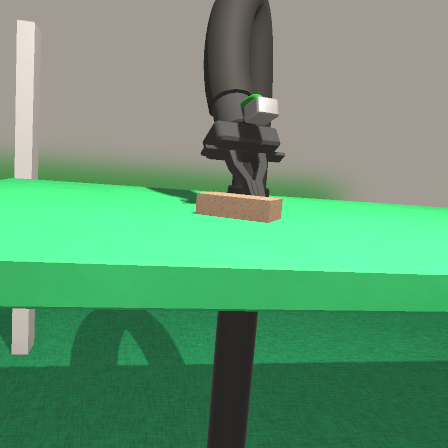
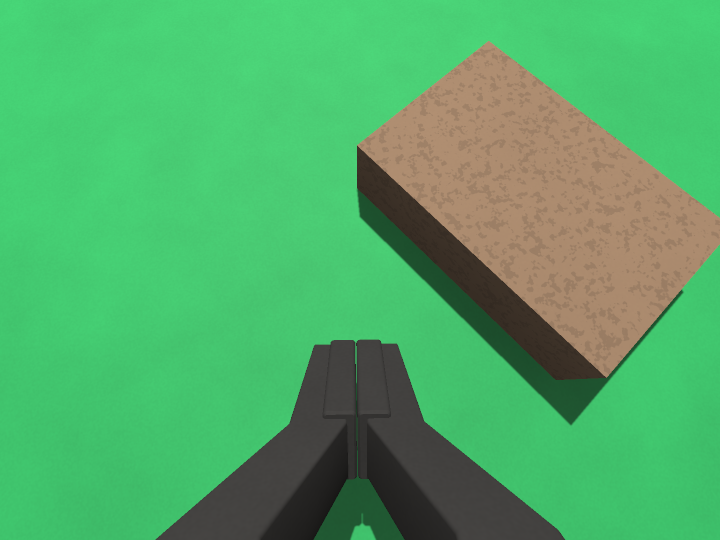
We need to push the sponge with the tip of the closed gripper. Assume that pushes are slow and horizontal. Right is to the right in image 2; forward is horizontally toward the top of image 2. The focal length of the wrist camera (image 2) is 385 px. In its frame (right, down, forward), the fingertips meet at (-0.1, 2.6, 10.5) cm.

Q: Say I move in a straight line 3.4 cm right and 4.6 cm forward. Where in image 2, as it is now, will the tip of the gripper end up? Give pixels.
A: (466, 212)

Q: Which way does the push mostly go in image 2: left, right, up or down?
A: up

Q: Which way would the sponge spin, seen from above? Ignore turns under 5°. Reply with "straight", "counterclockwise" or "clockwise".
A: clockwise
